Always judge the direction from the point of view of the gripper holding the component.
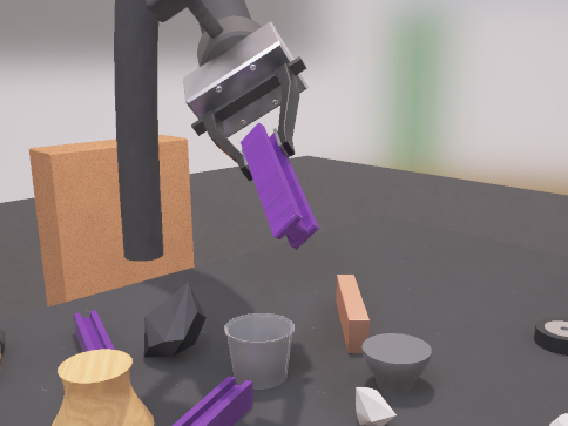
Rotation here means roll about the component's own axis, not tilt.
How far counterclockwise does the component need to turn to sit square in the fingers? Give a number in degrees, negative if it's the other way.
17
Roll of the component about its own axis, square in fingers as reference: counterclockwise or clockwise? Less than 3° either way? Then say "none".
Clockwise
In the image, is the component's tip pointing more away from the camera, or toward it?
Toward
